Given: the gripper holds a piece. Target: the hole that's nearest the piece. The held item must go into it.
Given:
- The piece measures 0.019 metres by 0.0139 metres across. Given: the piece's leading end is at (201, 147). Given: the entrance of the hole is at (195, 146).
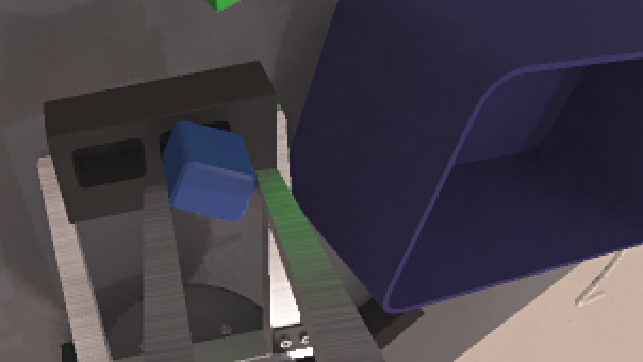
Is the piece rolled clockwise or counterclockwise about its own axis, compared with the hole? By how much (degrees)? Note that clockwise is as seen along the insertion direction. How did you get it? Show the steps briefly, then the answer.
Across its leading end, its midline runs from (171, 139) to (231, 155)
Matched to the hole, that would run from (169, 152) to (233, 142)
So it's rolled about 26° clockwise
=> Clockwise, 26°
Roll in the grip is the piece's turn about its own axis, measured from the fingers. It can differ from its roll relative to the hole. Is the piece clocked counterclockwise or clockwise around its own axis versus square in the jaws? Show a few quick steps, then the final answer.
Across its leading end, its midline runs from (171, 139) to (231, 155)
Square in the fingers, that would run from (169, 152) to (233, 142)
So it's rolled about 26° clockwise
=> Clockwise
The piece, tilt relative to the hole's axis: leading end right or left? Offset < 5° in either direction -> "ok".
ok
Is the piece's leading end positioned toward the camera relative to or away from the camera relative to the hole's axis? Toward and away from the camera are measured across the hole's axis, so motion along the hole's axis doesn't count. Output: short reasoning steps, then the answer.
Leading end at (201, 147), hole at (195, 146)
Gap along the axis ≈ 2.7 mm
Pushed straight in, it lands at (199, 141)
Its miss has a component of 4.1 px toward the camera
Scale that way ≈ 2.75 px/mm
Offset = 4.1 / 2.75 = 1.5 mm
=> Toward
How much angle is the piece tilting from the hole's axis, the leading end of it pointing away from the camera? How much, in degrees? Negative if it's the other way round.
11
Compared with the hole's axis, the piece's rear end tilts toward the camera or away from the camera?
Toward
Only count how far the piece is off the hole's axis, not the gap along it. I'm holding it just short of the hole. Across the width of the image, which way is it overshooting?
To the right.
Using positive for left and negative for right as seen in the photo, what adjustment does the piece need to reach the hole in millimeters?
+1.4 mm
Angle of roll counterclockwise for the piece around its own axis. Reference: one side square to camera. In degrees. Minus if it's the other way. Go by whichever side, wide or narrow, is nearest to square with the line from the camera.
-33
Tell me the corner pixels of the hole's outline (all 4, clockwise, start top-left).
(157, 133), (230, 118), (232, 159), (163, 173)
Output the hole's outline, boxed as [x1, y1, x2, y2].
[157, 118, 232, 173]
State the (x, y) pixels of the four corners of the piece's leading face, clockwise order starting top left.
(179, 120), (239, 136), (223, 173), (164, 158)
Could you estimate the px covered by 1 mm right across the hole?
3.7
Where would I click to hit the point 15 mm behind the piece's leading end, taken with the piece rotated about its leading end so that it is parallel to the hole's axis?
(215, 186)
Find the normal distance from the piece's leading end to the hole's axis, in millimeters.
2.0 mm
